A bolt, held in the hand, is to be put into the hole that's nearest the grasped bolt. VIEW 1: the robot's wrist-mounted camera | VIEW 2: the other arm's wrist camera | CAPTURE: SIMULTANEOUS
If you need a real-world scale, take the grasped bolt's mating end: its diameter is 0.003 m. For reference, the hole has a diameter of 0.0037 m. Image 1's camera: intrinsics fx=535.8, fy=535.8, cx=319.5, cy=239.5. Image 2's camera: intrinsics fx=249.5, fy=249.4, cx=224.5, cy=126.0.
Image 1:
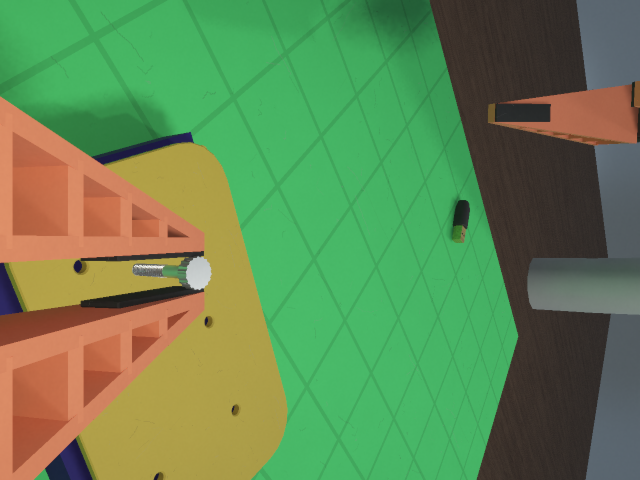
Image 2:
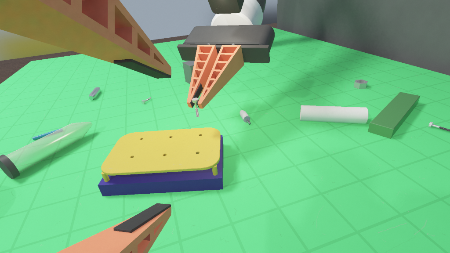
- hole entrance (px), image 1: [81, 266]
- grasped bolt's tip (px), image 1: [137, 269]
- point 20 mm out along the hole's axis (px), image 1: [126, 268]
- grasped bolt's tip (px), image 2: [197, 116]
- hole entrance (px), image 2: [200, 134]
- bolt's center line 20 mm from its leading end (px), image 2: [195, 100]
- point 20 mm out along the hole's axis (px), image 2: [198, 119]
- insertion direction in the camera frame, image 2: [0.07, 0.86, 0.50]
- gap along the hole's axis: 2.41 cm
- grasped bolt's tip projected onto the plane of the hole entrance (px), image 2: [200, 134]
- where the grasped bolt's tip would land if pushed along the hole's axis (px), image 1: [81, 266]
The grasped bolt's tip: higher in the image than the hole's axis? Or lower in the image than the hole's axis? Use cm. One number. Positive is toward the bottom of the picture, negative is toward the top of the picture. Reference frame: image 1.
0.00
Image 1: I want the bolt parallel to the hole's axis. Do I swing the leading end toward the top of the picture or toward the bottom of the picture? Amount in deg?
0 degrees
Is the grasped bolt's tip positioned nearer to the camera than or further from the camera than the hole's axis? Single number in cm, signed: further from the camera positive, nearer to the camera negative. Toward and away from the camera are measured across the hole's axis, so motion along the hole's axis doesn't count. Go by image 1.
0.00
